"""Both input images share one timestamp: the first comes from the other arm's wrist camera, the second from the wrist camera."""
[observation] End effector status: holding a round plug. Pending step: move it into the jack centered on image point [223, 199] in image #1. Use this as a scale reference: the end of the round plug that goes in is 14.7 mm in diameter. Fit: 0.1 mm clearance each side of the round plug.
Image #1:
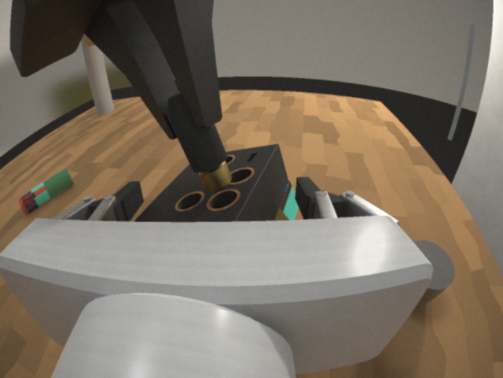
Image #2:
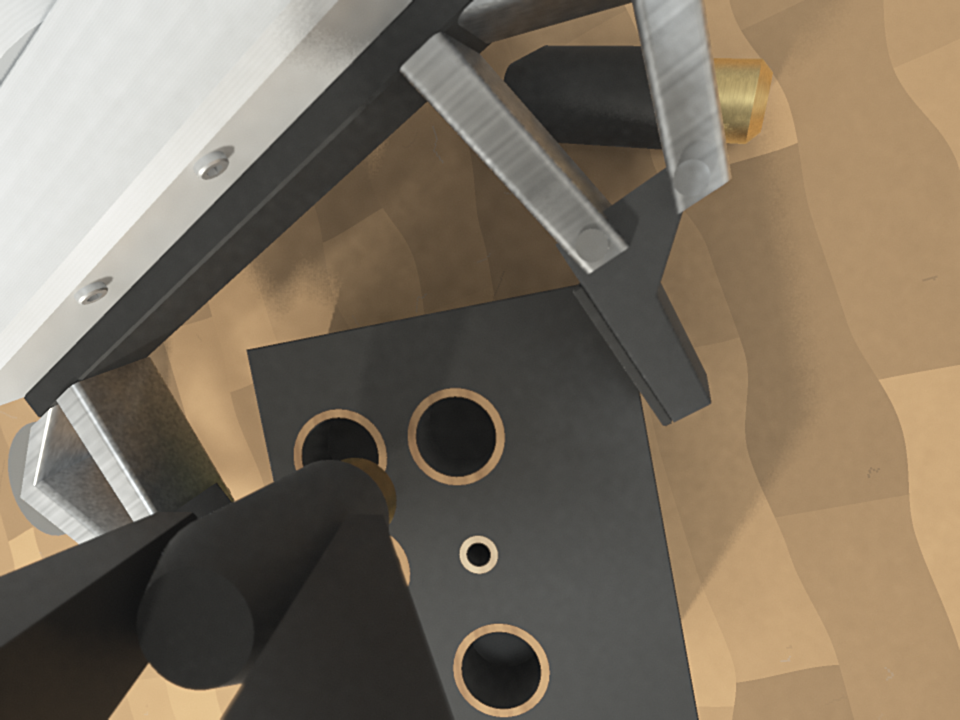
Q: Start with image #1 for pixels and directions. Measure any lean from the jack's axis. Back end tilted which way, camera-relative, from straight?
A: Toward the camera.
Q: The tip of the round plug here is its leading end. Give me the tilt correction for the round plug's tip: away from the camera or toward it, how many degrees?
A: Toward the camera, 2°
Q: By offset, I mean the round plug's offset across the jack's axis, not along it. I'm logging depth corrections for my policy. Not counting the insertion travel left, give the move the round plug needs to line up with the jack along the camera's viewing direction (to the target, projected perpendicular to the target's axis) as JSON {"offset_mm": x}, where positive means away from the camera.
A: {"offset_mm": -8}
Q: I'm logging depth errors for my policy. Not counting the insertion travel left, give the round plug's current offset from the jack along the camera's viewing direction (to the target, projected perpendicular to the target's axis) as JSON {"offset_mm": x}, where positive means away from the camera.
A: {"offset_mm": 8}
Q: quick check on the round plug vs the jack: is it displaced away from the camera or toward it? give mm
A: away from the camera, 8 mm
